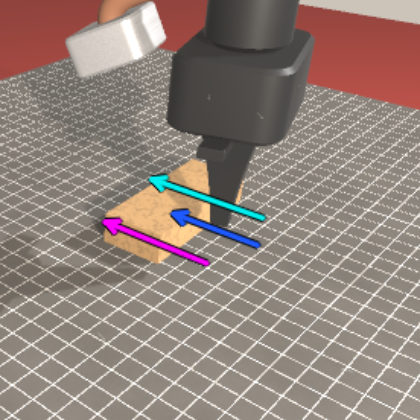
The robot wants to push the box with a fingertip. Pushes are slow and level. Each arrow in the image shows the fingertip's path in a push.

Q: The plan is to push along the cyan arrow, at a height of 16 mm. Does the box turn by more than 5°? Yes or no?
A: Yes
